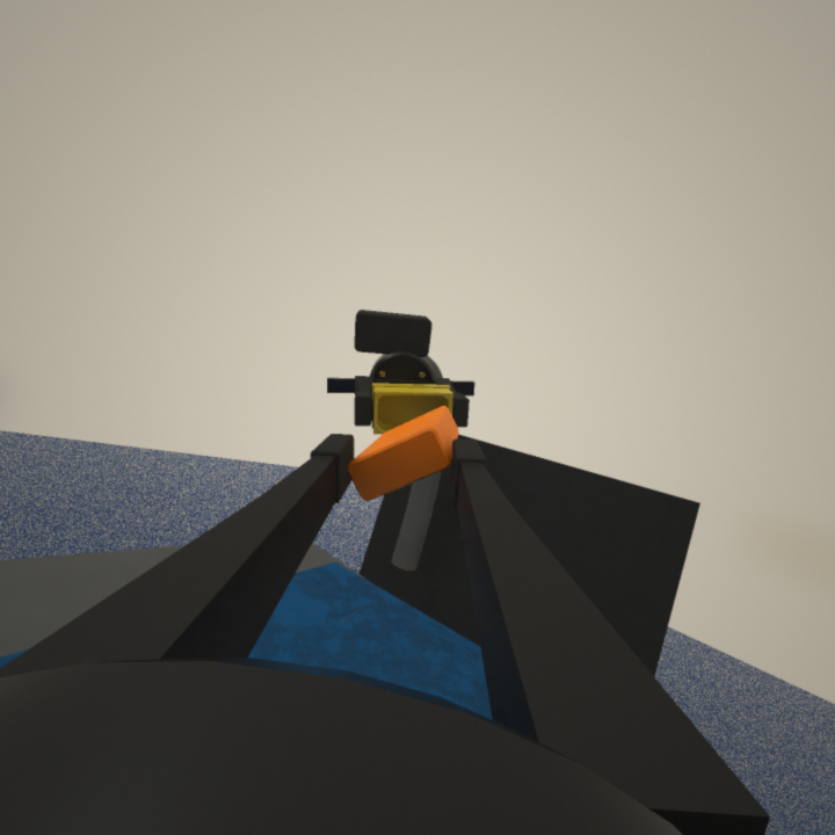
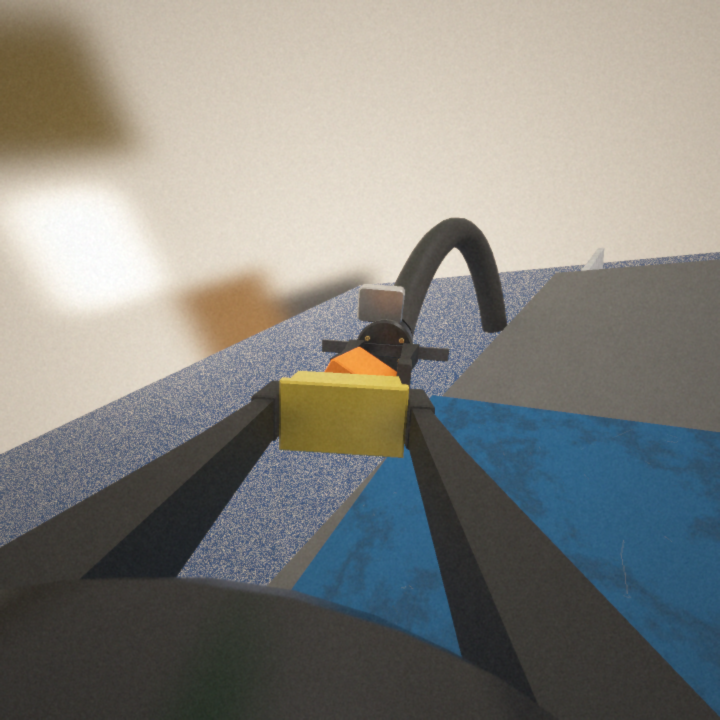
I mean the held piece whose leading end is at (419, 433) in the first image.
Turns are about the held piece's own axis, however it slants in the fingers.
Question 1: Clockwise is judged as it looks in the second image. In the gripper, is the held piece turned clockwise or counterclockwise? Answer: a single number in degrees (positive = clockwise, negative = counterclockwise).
28
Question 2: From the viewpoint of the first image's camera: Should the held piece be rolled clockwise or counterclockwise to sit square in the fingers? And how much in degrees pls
28° clockwise
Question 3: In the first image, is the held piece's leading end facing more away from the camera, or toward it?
Away
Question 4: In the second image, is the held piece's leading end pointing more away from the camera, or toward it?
Toward
